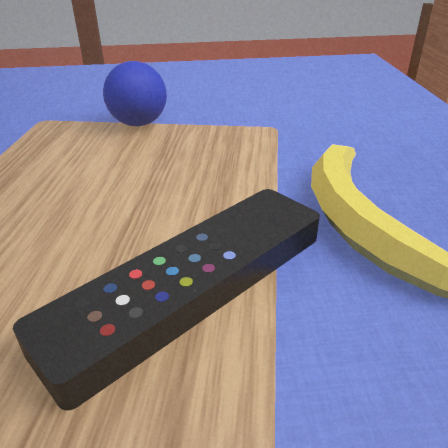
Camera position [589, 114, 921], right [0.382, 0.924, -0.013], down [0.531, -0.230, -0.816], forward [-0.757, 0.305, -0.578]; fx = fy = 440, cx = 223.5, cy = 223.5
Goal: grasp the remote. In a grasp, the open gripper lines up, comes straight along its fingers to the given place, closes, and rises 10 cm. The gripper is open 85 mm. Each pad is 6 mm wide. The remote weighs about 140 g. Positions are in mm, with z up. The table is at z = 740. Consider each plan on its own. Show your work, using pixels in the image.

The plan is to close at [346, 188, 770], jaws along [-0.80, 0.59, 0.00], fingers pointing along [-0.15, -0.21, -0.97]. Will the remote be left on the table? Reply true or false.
Open fingertips: [168, 226] and [207, 161]
Their height above the table: 30 mm
Way in: clear.
Between the pads: nothing. They close 10 mm short of it.
Answer: true

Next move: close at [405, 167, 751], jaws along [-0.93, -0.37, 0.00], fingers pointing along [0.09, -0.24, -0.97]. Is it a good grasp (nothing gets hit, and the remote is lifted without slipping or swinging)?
Open fingertips: [147, 242] and [243, 313]
Their height above the table: 11 mm
Way in: clear.
The fingers overlap it by 10 mm from their tips.
Width at the pads: 48 mm
Once gripped, the pads press on it head-on.
Weight: about 140 g
Center of mass: [190, 274]
The pads can hold that.
Answer: Yes.
